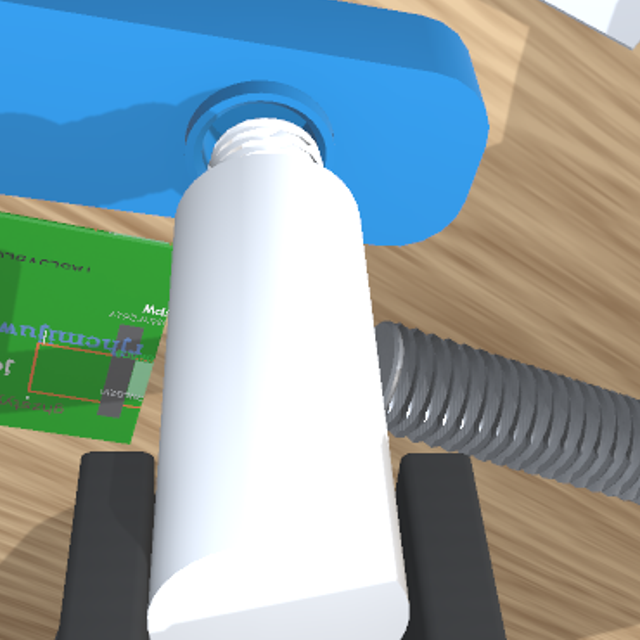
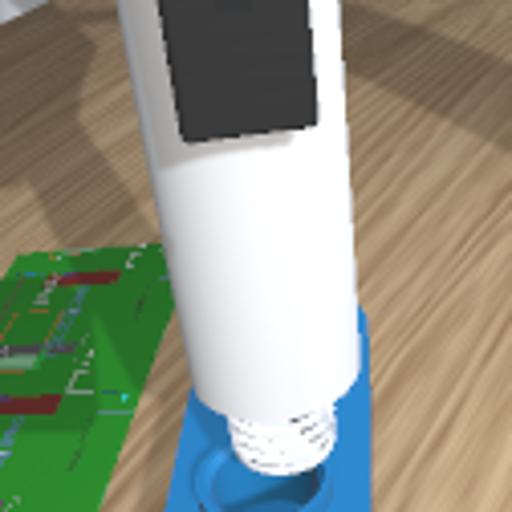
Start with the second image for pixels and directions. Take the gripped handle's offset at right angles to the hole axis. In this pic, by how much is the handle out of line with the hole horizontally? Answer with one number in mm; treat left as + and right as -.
-4.1 mm

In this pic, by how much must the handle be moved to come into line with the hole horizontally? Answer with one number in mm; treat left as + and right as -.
+4.1 mm

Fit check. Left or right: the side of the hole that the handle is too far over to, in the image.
Right
